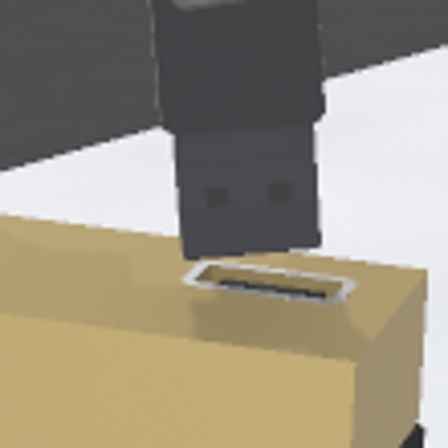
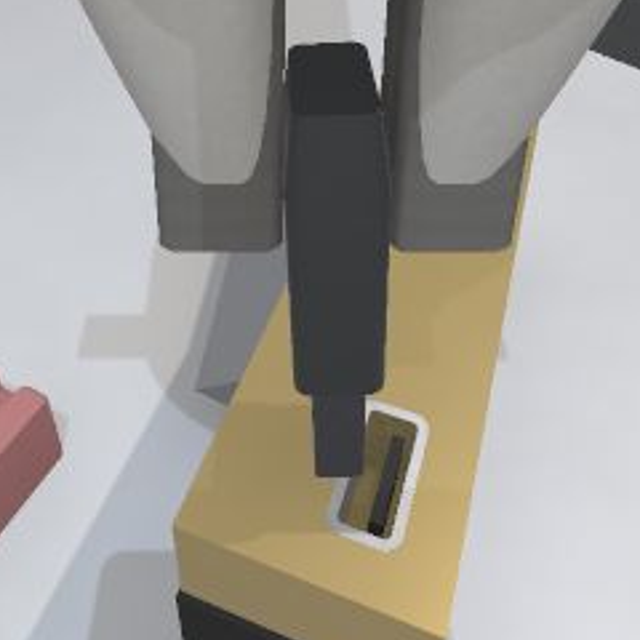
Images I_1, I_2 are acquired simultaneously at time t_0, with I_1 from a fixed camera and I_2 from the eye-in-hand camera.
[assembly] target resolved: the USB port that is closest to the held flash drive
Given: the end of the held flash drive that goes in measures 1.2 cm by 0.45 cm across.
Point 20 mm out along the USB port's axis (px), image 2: (401, 347)

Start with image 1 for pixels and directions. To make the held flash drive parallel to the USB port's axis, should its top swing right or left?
Right

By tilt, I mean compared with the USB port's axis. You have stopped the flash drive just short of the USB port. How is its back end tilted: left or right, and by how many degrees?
Left, 6°

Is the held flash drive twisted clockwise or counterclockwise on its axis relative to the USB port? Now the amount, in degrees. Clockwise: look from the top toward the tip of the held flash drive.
21° counterclockwise
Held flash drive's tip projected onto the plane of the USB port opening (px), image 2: (332, 449)
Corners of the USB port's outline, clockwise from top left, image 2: (371, 408), (419, 424), (389, 542), (335, 521)
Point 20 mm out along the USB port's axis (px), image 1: (279, 64)
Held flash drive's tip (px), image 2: (335, 423)
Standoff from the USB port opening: 5 mm
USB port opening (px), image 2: (379, 470)
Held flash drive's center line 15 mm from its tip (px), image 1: (239, 83)
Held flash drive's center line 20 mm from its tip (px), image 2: (333, 269)
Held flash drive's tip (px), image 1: (250, 246)
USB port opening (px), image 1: (269, 282)

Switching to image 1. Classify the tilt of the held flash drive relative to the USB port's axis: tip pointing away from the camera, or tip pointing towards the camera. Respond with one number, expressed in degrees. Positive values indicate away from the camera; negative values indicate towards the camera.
+4

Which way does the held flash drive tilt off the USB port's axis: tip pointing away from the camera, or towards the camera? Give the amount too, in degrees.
4° away

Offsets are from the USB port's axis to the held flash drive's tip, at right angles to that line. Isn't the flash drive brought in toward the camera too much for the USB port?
Yes

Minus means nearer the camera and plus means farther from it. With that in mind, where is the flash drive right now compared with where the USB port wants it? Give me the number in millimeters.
-5 mm
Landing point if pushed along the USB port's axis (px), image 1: (248, 298)

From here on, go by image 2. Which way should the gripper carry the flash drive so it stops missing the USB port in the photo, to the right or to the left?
It should carry it to the right.

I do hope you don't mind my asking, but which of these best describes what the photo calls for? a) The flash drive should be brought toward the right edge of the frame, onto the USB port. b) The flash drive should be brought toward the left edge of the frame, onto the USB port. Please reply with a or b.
a
